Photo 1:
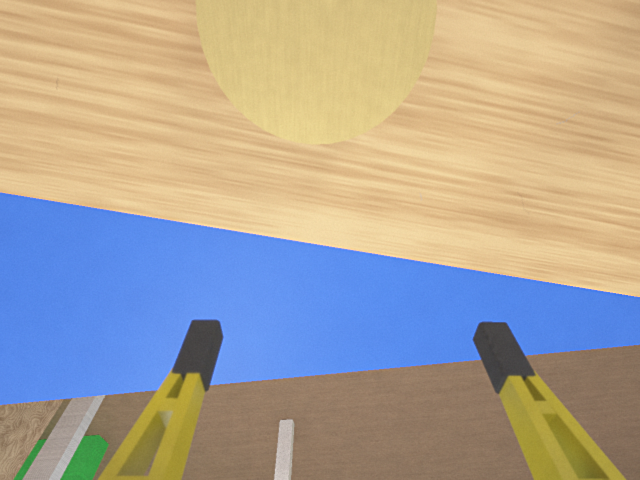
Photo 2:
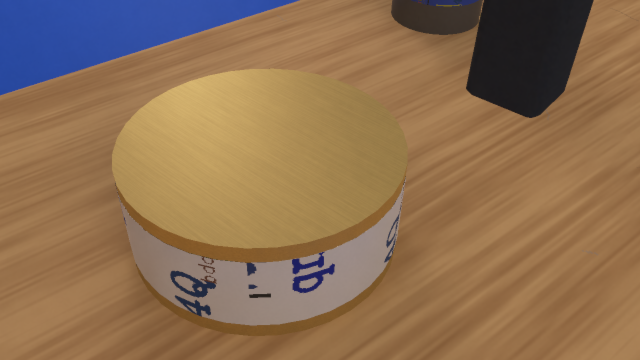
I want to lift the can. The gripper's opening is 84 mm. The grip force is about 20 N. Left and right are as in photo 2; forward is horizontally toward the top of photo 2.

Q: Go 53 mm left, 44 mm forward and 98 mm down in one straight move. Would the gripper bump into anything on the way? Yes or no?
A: Yes
